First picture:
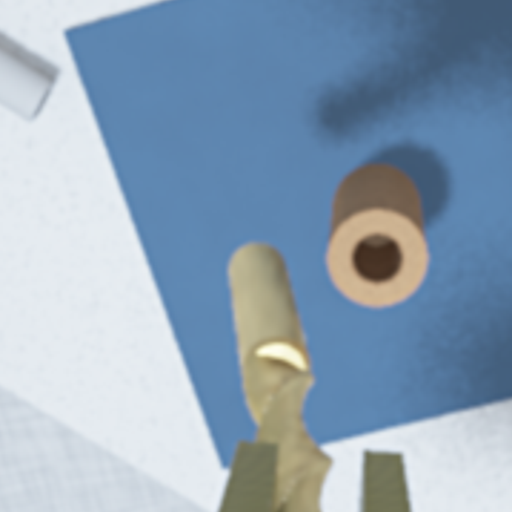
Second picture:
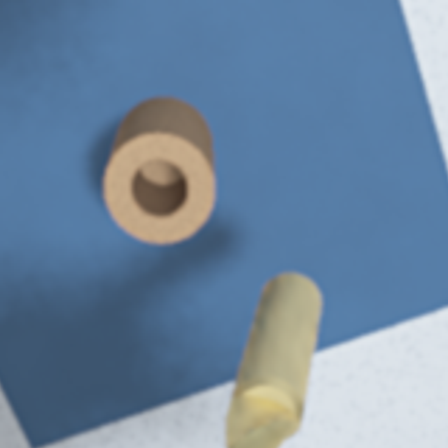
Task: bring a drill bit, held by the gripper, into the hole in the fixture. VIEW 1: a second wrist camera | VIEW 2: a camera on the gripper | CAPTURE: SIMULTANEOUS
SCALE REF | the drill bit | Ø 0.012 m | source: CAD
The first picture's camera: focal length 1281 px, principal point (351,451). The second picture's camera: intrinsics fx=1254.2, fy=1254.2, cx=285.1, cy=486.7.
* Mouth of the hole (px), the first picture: (377,259)
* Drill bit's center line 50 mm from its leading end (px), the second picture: (267,405)
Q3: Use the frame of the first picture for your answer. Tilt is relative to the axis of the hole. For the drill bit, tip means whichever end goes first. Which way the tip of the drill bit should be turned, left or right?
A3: It should be turned to the right.
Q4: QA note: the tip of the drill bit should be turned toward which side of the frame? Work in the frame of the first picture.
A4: Right
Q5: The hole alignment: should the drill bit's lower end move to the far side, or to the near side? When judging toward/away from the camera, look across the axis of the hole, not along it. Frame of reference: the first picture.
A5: Far side
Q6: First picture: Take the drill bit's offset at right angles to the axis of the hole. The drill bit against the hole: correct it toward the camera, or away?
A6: away
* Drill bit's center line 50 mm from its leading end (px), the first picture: (275,363)
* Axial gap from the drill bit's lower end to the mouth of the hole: 4.36 cm
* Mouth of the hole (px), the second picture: (159,189)
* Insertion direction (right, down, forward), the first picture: [0.01, -0.46, 0.89]
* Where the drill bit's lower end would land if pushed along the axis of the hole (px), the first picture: (271,207)
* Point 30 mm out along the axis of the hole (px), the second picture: (155,227)
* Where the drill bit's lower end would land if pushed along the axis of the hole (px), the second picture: (278,236)
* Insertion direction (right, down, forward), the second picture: [-0.06, -0.46, 0.88]
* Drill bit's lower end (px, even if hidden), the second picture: (290,300)
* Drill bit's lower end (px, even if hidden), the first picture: (257,268)
